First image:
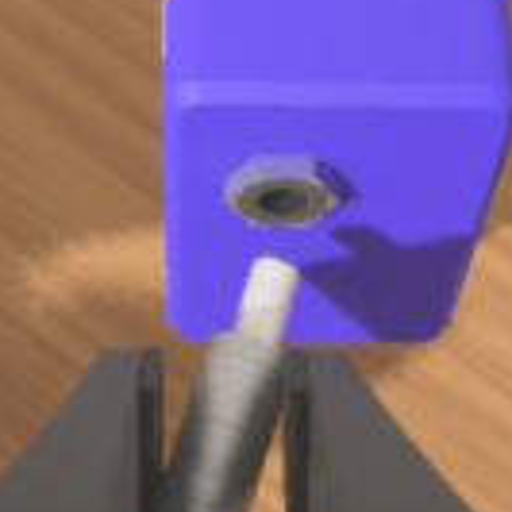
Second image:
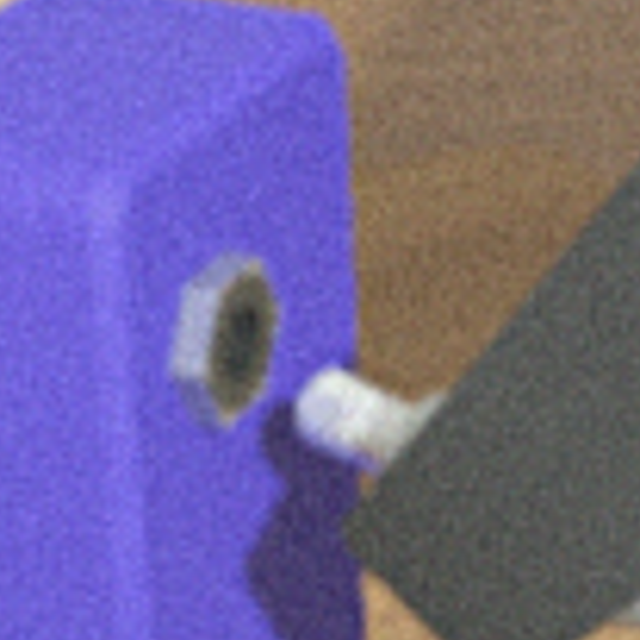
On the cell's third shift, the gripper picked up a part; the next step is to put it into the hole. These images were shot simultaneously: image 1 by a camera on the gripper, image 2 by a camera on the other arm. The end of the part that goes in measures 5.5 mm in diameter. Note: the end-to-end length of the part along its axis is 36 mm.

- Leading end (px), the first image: (279, 263)
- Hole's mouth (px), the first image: (281, 202)
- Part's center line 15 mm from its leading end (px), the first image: (240, 385)
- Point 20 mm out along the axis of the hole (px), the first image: (284, 363)
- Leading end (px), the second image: (314, 401)
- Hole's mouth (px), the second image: (242, 342)
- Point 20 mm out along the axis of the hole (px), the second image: (487, 387)
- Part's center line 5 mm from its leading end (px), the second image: (364, 426)
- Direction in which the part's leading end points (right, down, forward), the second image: [-0.75, -0.38, 0.54]
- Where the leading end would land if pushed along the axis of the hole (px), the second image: (243, 388)
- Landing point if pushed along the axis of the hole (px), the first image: (278, 217)
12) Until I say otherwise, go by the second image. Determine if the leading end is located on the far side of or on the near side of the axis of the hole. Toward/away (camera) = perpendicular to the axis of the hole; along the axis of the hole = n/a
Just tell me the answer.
Far side
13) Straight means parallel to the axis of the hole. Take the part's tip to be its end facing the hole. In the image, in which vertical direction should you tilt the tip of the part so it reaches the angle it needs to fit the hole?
Down
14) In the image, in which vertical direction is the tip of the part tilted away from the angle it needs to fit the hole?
Up
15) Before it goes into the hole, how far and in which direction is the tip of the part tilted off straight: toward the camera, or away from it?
11.9° away from the camera
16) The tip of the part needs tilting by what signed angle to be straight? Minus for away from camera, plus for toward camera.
+11.9°
